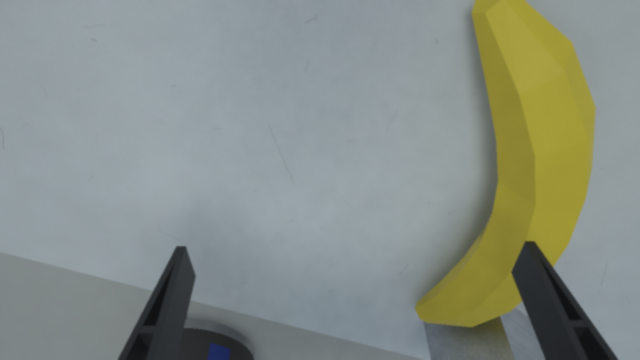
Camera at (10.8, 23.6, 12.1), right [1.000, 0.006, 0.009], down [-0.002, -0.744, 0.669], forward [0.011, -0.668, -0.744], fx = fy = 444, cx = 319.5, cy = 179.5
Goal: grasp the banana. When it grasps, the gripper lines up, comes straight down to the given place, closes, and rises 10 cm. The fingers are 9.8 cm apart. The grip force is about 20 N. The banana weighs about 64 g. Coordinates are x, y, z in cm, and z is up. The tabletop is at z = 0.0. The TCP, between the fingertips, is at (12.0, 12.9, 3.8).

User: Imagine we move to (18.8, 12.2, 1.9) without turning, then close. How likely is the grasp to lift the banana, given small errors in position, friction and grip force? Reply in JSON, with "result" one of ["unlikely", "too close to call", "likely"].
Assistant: {"result": "too close to call"}

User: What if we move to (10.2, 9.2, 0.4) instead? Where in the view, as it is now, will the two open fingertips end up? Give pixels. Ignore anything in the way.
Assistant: (182, 251) and (419, 248)

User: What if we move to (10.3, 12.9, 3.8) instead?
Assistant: (133, 261) and (460, 257)
